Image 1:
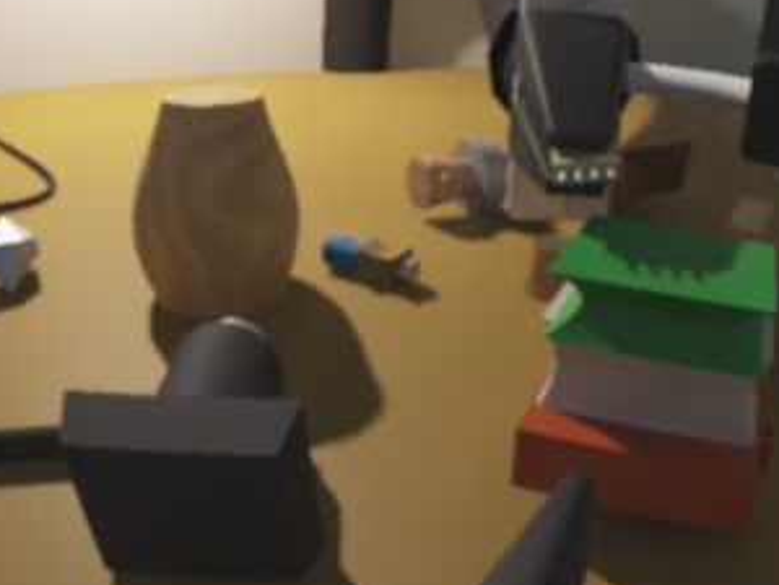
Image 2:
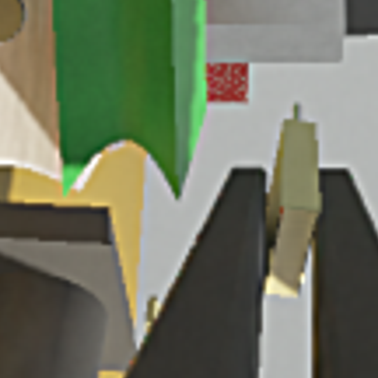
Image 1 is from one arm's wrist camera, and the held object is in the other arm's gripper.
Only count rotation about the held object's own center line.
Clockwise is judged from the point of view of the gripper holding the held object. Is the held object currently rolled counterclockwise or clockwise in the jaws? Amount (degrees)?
8 deg clockwise
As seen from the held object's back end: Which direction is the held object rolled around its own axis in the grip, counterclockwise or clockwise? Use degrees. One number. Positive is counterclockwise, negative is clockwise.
-8
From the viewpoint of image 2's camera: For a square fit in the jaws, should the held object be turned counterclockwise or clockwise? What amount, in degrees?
8 deg counterclockwise
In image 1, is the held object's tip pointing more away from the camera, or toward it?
toward
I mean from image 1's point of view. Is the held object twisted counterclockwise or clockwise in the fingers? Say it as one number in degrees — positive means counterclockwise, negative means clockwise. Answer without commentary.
8
